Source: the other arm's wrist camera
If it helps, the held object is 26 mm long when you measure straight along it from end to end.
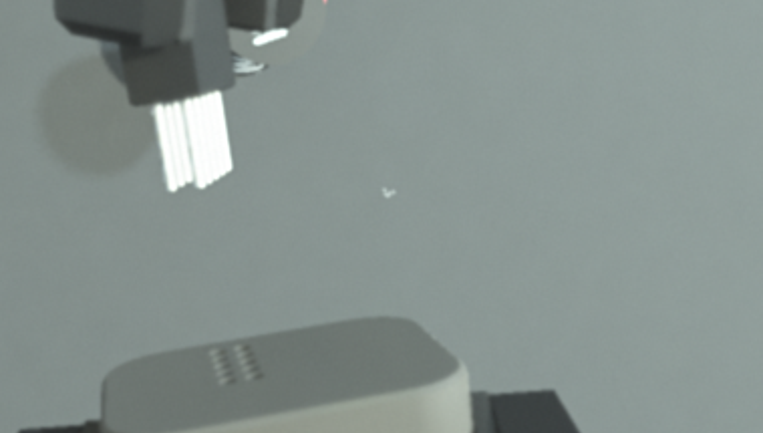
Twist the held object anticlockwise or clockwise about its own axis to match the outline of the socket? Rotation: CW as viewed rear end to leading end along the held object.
Anticlockwise
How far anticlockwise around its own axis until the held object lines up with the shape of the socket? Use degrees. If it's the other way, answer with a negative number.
19
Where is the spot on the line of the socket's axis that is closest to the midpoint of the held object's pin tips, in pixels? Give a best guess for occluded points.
(204, 175)
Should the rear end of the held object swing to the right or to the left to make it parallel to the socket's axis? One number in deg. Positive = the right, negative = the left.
0
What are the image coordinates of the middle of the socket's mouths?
(235, 363)
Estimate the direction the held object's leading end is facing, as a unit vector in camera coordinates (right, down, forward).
[0.12, 0.93, 0.34]
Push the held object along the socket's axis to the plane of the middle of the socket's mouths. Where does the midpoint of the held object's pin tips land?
(231, 370)
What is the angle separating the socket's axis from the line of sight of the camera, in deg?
73°
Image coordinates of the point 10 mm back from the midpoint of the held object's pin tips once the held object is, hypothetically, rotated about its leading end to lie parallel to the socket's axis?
(181, 64)
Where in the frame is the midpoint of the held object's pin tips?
(200, 179)
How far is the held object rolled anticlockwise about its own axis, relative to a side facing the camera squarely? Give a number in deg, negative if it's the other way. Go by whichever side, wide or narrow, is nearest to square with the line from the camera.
-15
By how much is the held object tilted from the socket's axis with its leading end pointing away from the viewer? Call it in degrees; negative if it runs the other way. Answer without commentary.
0
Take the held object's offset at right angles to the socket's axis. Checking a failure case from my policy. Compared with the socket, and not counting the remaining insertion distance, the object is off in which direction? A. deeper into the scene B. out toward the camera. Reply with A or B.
B
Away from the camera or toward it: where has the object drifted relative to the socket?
Toward it
